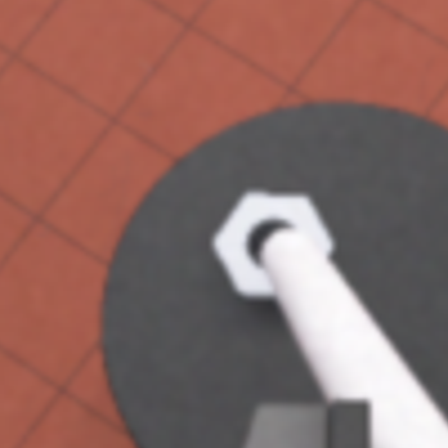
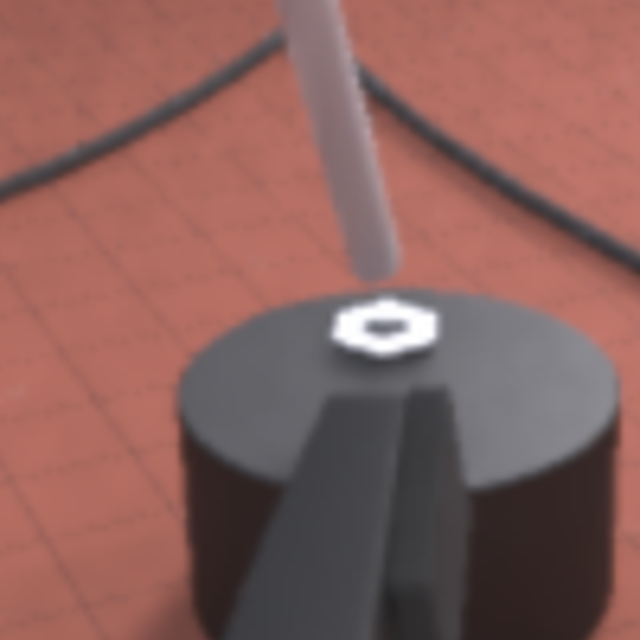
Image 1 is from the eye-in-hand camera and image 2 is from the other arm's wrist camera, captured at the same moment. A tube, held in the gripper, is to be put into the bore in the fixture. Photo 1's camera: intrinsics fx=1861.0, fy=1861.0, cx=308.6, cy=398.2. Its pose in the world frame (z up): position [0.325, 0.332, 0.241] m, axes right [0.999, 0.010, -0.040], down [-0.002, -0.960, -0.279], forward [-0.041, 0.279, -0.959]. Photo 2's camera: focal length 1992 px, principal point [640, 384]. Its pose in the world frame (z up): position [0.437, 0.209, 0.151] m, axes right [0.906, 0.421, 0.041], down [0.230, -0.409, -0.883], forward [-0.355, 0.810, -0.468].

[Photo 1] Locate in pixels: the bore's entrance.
[273, 244]
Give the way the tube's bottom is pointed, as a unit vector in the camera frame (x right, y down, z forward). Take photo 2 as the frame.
[0.04, 0.53, 0.84]
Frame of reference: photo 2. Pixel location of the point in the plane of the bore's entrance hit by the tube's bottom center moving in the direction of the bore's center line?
[377, 350]
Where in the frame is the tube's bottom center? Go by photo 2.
[375, 262]
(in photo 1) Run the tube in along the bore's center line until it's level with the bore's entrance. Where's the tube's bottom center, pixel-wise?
[295, 295]
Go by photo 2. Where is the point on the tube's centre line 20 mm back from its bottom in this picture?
[349, 162]
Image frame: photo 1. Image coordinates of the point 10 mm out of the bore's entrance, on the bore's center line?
[268, 213]
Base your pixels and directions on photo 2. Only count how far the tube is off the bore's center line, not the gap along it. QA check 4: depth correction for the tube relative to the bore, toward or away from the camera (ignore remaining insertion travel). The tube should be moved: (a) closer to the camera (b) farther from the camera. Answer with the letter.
b
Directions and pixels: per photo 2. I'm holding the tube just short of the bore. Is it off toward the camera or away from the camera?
It's off toward the camera.
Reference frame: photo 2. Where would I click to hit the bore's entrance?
[385, 326]
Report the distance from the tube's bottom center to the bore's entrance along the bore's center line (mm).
12.5 mm
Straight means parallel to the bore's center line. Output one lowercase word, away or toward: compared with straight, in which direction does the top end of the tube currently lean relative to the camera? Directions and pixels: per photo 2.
toward
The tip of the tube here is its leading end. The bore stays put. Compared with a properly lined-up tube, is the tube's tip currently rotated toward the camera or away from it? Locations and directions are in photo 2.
The tip is rotated 29° away from the camera.
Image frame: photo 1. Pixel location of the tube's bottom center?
[290, 258]
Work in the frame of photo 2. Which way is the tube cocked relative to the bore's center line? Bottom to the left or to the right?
Right
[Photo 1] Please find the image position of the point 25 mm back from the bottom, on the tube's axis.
[312, 295]
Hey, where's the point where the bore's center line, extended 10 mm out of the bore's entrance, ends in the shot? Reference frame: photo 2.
[384, 257]
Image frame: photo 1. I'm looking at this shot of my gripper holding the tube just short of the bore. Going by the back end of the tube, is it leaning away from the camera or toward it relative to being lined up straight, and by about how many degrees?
Toward the camera, 30°
